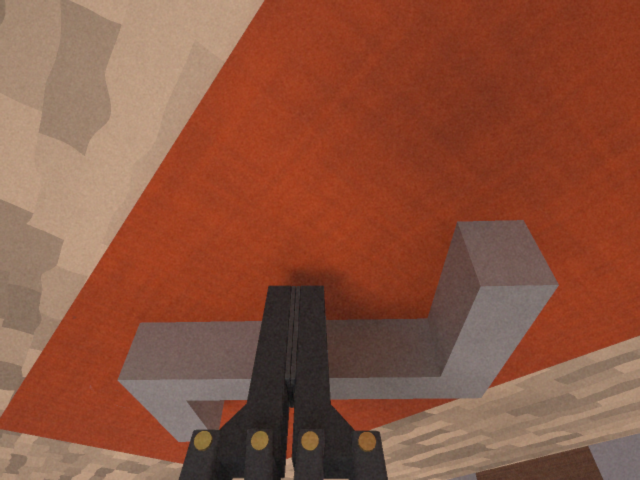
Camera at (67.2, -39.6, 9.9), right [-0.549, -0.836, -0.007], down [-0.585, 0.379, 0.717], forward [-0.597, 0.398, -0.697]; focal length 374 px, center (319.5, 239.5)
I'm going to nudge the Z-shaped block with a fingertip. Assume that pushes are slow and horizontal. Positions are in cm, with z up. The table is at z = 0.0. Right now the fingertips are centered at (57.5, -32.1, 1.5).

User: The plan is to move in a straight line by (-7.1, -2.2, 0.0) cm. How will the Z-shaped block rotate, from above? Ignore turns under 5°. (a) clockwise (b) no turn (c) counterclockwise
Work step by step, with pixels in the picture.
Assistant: The push goes from (297, 303) to (421, 361).
In the picture, it goes mostly right.
The center of mass is at (306, 359).
The push's line passes above the center of mass.
Pushing right, above the center of mass, turns it clockwise.
Answer: a
